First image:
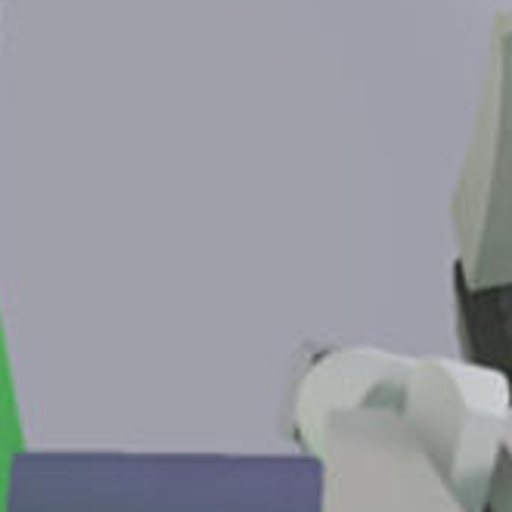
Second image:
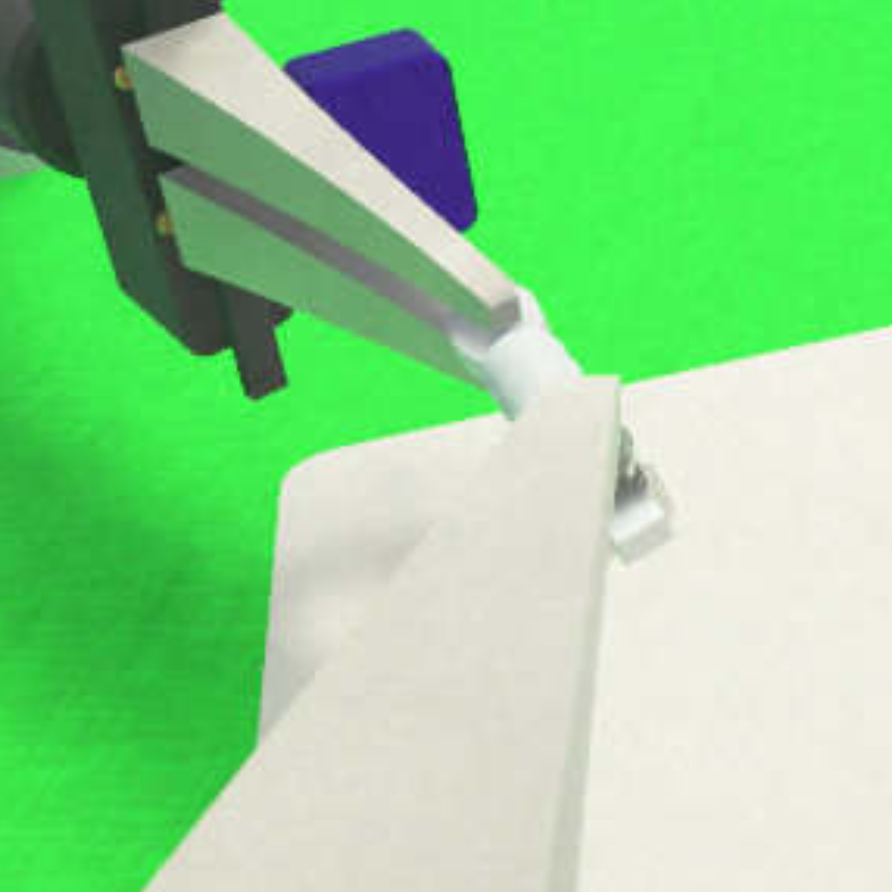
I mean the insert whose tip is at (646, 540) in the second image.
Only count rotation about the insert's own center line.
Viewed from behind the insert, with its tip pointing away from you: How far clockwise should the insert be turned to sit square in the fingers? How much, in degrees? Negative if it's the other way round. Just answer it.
-14
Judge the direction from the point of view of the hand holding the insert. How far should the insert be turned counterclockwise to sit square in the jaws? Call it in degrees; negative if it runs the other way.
14
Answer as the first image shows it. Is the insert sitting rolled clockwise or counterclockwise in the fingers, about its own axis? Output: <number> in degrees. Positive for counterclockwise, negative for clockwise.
-14
